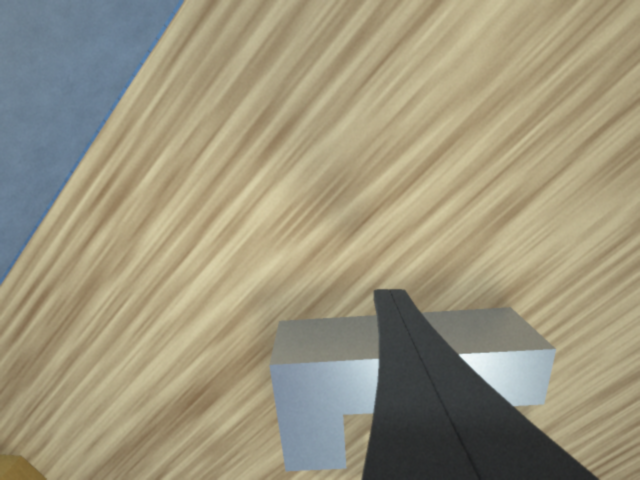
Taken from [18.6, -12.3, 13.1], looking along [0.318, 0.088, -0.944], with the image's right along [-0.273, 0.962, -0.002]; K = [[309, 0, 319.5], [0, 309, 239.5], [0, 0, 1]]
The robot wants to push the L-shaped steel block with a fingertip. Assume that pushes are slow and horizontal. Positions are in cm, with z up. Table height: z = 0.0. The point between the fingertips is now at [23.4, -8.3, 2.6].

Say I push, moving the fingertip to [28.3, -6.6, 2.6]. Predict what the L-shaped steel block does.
It slides along with almost no turn.

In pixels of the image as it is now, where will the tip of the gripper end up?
[384, 397]

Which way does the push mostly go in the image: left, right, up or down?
down

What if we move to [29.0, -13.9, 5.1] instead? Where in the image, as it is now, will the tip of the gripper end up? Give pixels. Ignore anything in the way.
[195, 426]

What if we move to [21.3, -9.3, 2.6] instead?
[381, 236]
